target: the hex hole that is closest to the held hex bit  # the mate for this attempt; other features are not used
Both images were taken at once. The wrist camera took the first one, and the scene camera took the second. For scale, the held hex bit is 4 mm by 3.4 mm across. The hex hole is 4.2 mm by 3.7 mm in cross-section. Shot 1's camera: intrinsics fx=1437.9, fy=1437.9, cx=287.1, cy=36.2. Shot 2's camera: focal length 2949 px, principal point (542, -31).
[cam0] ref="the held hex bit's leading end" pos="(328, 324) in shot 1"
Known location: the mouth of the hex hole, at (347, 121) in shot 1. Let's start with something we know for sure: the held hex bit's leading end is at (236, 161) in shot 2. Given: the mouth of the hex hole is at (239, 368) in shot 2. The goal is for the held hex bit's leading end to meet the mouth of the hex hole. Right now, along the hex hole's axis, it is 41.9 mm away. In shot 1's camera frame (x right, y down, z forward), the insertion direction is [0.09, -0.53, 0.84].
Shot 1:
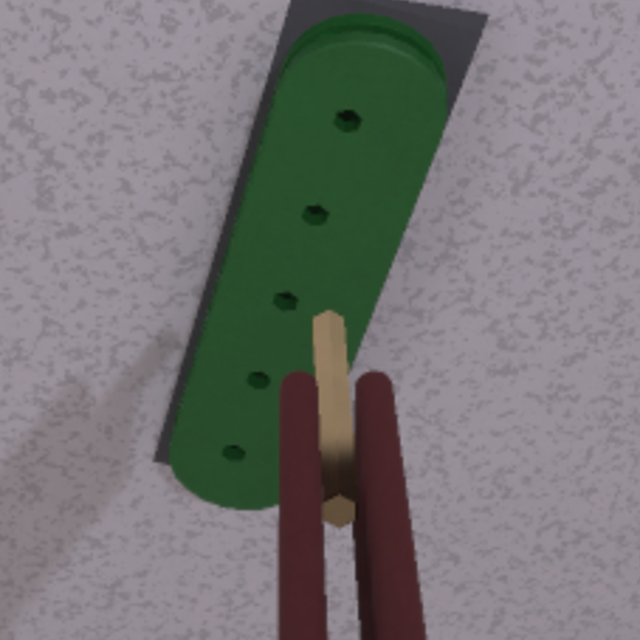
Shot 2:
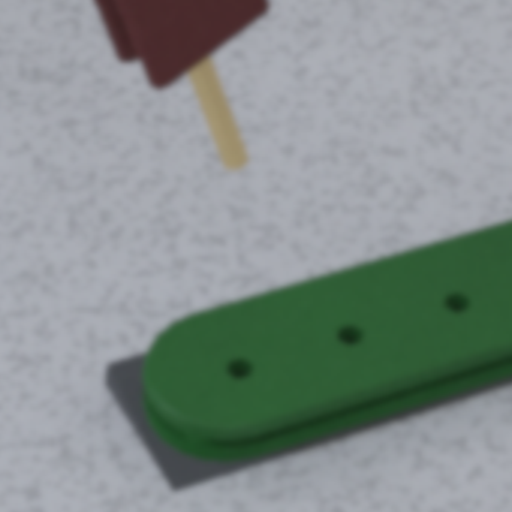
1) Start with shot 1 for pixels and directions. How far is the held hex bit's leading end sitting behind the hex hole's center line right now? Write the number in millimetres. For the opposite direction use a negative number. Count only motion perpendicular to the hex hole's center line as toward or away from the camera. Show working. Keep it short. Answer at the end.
Shot 1: tip at (328, 324), hex hole at (347, 121)
Shot 2: tip at (236, 161), hex hole at (239, 368)
Let g be the gap along the axis, d the offset away from shot 1's camera, and s the offset to the right in shot 1
s ≈ 0.2 mm
In shot 1 it looks 23.0 mm out along the axis: 0.58 g + 0.81 d = 23.0
In shot 2 it looks -1.4 mm across the axis (right is positive): 0.82 d - 0.57 s = -1.4
Solving: g = 41.8 mm, d = -1.6 mm
Answer: -1.6
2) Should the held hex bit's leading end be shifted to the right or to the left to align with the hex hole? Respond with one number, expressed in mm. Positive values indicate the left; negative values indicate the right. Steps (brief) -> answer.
Tip at (328, 324), hex hole at (347, 121)
Gap along the axis ≈ 41.9 mm
Pushed straight in, it lands at (349, 111)
Its miss has a component of 1.3 px to the right
Scale that way ≈ 7.27 px/mm
Offset = 1.3 / 7.27 = 0.2 mm
Answer: 0.2
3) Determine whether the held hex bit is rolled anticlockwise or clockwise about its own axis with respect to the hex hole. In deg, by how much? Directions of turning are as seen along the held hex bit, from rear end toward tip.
Can't tell exactly from this view: probably between 9° clockwise and 19° anticlockwise. A closer look or another angle would help.
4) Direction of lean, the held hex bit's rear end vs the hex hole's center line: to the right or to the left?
Right
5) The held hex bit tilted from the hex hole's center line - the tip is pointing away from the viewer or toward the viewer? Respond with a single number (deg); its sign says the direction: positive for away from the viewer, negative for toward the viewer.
16
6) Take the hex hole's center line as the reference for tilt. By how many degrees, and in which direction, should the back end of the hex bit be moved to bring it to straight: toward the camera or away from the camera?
16°, away from the camera
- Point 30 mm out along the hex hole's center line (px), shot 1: (332, 265)
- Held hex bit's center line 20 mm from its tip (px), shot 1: (334, 421)
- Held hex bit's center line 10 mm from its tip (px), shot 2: (218, 113)
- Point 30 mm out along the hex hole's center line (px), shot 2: (244, 220)
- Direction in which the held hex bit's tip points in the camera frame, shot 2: [0.17, 0.69, 0.70]
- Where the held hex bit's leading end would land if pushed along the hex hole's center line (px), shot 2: (229, 372)
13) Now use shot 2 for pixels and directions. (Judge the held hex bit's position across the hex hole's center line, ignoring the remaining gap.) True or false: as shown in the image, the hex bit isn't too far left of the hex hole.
False
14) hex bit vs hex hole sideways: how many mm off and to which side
1.4 mm, left
